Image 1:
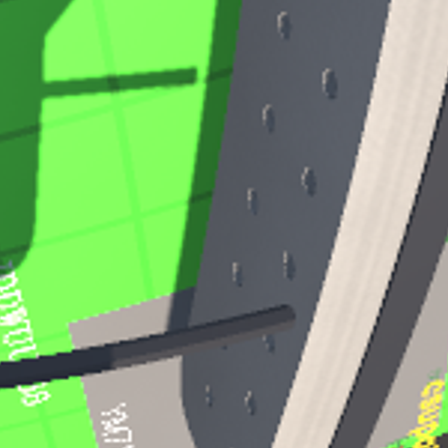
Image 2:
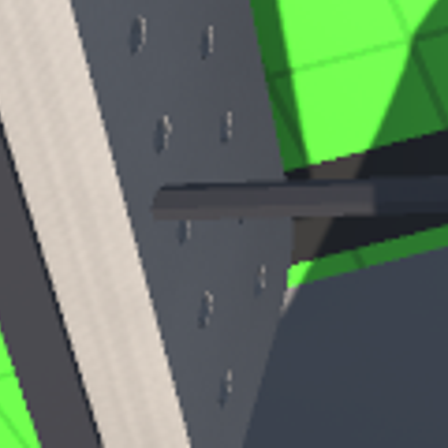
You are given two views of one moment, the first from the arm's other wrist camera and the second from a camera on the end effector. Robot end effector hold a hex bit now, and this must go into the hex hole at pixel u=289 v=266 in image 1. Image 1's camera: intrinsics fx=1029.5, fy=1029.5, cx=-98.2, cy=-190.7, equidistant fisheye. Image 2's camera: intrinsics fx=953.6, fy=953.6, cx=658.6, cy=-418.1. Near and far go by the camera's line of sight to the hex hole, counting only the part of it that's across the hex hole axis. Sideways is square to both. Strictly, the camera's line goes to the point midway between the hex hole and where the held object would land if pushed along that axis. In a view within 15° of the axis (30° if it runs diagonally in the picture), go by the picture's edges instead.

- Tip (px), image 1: [290, 316]
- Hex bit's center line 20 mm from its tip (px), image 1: [130, 352]
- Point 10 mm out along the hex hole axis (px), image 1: [214, 280]
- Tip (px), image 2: [158, 202]
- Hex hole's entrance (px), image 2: [161, 134]
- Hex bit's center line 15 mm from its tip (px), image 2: [304, 198]
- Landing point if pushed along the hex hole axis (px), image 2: [127, 205]
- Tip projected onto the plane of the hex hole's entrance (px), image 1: [314, 311]

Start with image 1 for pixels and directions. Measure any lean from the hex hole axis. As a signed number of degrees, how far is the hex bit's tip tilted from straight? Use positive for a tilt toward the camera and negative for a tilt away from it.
-2°

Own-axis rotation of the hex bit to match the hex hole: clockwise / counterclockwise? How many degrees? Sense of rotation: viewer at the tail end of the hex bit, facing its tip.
Can't tell exactly from this view: probably between 19 degrees clockwise and 10 degrees counterclockwise. I'd look again from closer, or from another side.

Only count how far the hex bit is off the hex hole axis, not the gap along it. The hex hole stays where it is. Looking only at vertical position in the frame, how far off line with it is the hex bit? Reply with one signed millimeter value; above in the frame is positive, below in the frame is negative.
-6.1 mm

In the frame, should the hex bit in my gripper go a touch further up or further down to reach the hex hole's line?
up

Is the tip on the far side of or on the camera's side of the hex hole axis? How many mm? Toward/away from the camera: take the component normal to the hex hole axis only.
5.7 mm to the camera's side

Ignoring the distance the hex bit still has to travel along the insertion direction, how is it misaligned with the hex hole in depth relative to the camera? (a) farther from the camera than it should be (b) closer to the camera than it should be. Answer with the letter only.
b

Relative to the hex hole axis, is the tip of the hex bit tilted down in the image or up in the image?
Up

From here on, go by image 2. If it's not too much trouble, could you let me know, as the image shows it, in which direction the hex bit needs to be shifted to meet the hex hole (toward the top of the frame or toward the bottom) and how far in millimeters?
Toward the top of the frame, 6.3 mm

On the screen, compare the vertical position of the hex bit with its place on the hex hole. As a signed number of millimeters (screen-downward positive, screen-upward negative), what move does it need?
-6.3 mm
